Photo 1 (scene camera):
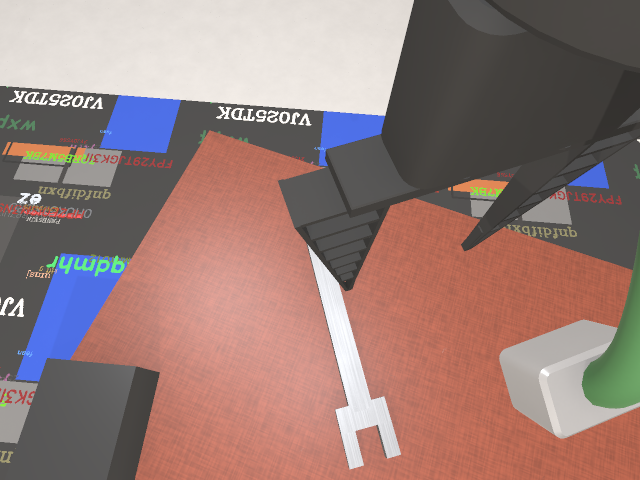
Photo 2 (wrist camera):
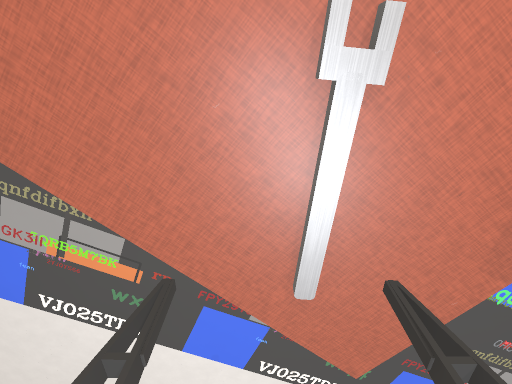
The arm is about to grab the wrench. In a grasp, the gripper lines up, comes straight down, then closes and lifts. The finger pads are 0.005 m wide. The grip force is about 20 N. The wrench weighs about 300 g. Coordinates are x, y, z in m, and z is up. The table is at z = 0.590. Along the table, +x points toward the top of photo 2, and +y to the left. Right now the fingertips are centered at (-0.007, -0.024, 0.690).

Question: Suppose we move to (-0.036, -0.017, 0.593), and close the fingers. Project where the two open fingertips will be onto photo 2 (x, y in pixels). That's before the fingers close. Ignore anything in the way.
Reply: (210, 218) and (309, 218)

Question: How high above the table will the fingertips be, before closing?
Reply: 0.003 m

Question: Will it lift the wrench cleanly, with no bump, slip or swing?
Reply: No.
